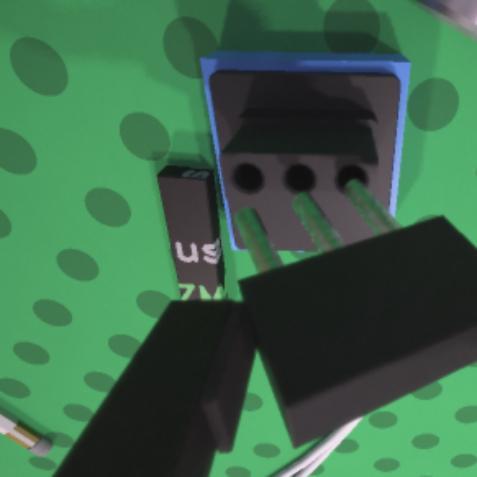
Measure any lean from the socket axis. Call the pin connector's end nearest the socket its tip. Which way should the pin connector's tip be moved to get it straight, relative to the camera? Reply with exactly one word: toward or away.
away
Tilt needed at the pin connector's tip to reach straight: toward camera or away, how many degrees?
Away, 4.5°
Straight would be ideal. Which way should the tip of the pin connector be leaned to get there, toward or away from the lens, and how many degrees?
Away from the lens, 4.5°
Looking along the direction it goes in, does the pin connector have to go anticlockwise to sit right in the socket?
No
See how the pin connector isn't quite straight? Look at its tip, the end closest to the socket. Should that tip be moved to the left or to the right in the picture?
Right
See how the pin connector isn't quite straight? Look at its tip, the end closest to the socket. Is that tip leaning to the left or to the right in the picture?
Left
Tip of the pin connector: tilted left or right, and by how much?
Left by 27.8°
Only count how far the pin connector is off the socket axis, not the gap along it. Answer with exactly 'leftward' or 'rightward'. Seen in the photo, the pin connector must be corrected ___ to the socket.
leftward
